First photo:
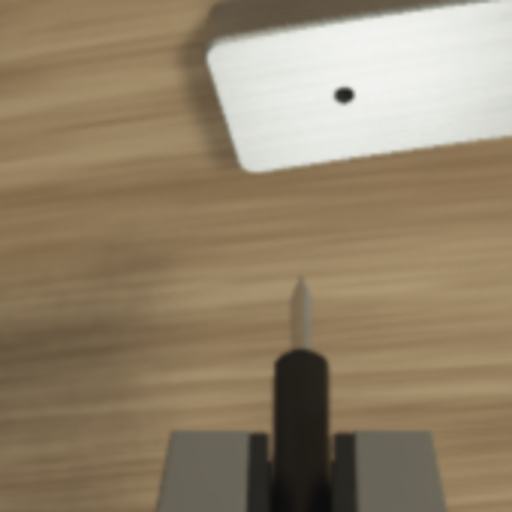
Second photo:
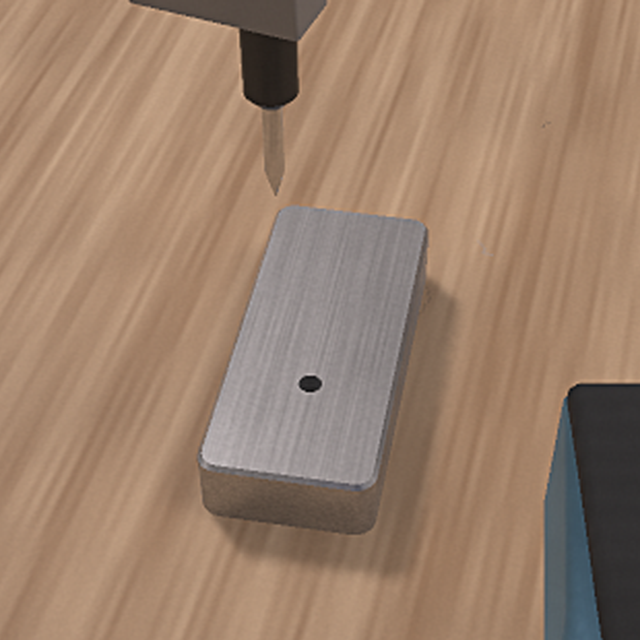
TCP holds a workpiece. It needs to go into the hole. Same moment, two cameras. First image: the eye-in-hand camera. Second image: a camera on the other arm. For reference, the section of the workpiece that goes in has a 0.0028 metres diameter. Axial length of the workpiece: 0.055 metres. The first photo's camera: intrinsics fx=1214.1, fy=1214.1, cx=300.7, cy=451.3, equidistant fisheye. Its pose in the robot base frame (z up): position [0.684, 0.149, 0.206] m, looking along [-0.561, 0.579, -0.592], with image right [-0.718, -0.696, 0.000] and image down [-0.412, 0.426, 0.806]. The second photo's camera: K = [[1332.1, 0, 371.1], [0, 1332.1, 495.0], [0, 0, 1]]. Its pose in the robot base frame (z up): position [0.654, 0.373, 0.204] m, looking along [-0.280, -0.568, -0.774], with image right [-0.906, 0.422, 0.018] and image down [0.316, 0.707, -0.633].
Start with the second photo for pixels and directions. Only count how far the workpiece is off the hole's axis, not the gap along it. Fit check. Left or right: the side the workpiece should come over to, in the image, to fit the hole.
Right
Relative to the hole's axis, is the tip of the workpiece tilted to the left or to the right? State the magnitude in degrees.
0 degrees
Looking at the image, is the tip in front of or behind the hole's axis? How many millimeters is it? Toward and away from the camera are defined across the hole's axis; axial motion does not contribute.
5.8 mm in front
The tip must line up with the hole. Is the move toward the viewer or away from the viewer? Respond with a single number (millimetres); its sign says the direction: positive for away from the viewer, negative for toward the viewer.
+5.8
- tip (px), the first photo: [301, 276]
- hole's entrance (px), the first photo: [344, 95]
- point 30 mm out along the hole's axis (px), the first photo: [349, 217]
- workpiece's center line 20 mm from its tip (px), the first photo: [301, 388]
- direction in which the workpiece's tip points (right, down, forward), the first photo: [0.00, -0.81, 0.59]
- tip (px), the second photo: [275, 194]
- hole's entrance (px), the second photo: [310, 383]
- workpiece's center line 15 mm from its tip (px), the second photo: [271, 100]
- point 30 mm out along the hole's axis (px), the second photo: [306, 242]
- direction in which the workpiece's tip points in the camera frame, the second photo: [-0.02, 0.63, 0.77]
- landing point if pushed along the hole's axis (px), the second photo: [285, 410]
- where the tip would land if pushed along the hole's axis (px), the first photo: [301, 88]
